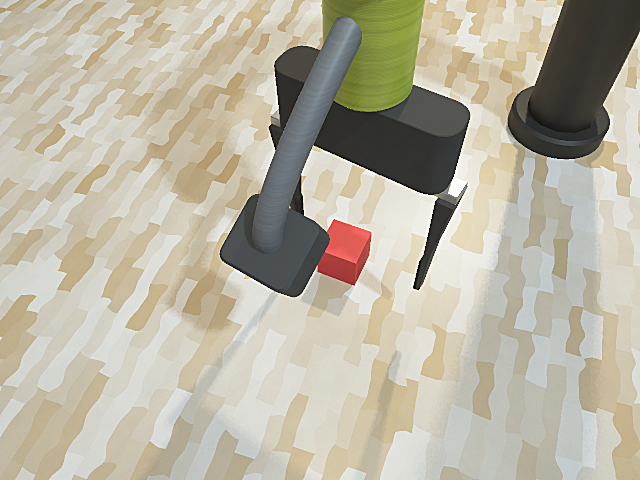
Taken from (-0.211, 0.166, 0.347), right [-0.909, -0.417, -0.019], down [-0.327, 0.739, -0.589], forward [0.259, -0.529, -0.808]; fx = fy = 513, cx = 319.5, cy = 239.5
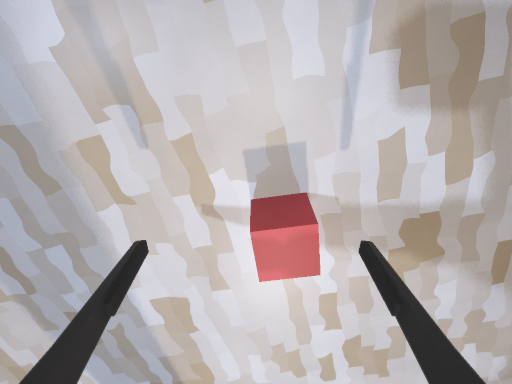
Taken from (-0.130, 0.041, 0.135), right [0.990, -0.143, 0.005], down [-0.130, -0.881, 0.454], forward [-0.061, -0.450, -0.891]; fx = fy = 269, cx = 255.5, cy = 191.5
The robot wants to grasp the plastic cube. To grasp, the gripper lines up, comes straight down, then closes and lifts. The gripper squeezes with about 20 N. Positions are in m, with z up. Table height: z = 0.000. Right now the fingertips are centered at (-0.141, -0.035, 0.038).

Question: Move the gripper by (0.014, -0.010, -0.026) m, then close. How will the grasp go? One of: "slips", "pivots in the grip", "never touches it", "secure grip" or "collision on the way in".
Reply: secure grip
